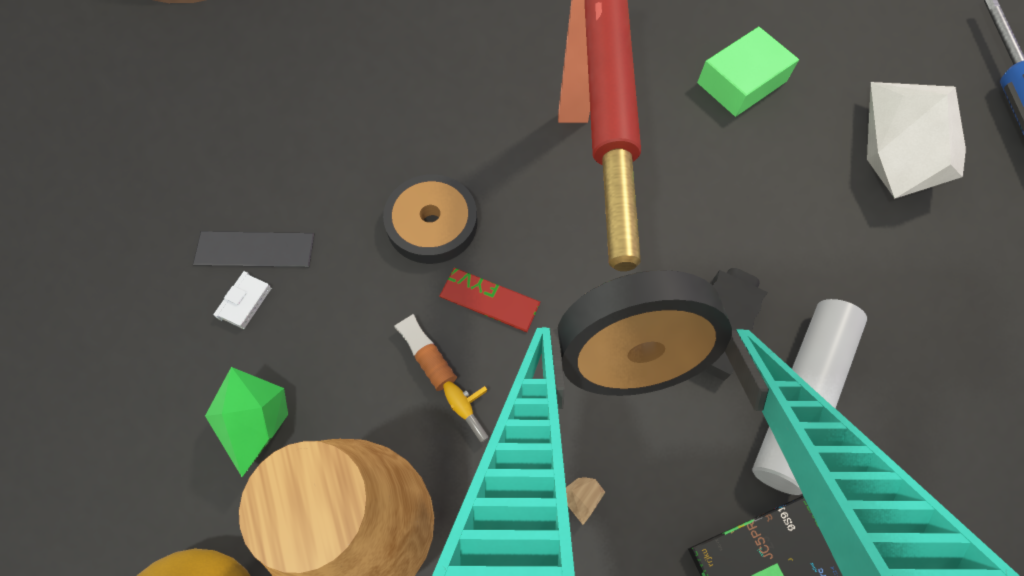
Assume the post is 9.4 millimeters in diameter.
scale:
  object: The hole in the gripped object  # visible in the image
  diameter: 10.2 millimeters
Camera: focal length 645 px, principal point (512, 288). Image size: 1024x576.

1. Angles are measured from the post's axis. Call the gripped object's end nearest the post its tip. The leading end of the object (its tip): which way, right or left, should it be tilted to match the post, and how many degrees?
Right, 10°
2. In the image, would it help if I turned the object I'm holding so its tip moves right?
Yes
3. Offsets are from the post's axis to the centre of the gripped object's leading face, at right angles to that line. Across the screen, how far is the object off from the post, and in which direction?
2 mm to the right
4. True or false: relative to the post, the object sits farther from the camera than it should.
False
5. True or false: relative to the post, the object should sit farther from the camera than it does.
True
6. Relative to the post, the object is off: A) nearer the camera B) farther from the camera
A
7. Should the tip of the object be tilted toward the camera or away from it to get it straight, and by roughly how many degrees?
Toward the camera, 13°
